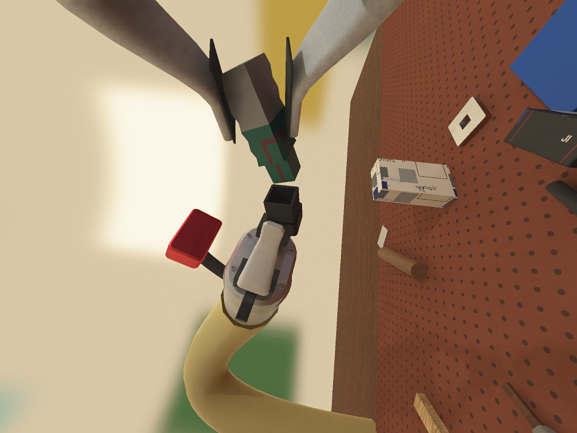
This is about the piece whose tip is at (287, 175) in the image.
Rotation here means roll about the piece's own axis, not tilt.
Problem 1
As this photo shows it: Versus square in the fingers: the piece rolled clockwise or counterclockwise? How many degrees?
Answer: clockwise, 24°

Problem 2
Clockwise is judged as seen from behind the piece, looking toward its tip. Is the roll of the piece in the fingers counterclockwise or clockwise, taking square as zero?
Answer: clockwise
